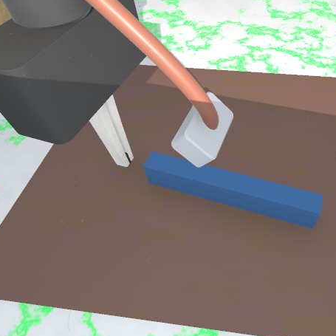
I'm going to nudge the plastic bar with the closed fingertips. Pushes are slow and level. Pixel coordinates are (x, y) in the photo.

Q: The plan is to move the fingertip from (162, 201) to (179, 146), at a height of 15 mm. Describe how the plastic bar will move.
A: It slides, and turns clockwise by about 30° (seen from above).
